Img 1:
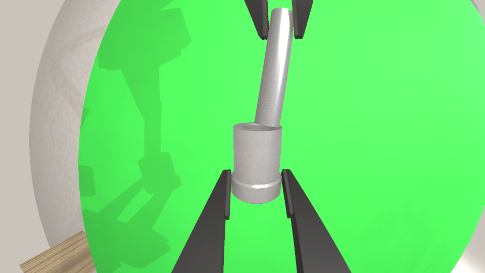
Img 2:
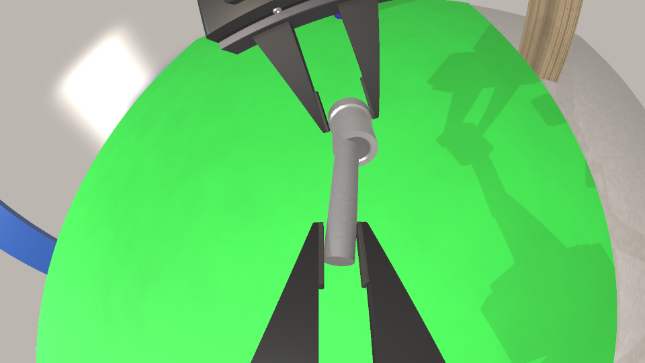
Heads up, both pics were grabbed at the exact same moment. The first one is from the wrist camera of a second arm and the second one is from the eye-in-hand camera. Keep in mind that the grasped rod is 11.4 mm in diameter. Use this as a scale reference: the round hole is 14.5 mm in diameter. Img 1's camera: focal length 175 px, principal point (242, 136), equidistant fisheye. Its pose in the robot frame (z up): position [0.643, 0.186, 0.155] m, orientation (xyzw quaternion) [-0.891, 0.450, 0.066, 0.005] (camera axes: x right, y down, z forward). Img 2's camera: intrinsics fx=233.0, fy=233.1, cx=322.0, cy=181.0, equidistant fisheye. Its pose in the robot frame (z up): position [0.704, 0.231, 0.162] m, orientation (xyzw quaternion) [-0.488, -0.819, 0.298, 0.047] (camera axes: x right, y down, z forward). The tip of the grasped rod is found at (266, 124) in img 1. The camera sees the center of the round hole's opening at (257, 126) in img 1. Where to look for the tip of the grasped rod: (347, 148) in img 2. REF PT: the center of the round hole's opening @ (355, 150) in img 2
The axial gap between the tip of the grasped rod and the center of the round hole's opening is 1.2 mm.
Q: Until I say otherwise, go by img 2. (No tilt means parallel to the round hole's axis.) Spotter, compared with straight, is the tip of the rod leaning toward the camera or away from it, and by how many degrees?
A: Toward the camera, 6°

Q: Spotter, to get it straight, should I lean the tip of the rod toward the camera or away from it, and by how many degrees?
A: Away from the camera, 6°

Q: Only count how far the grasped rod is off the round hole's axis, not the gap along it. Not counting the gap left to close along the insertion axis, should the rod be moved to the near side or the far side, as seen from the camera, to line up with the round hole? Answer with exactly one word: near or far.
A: far

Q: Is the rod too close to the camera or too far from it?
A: Too close

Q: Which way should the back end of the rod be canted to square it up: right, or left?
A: It should be canted right.
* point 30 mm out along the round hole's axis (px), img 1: (258, 61)
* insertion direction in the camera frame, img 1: [0.00, 0.97, 0.24]
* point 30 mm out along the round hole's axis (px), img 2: (364, 196)
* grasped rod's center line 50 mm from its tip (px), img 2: (339, 247)
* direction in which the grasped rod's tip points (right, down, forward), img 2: [0.11, -0.80, 0.59]
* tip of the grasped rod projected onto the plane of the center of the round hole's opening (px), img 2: (346, 147)
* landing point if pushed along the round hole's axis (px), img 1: (266, 127)

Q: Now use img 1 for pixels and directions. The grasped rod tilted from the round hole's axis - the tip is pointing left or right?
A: left

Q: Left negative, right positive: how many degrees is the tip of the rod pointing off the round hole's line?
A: -8°
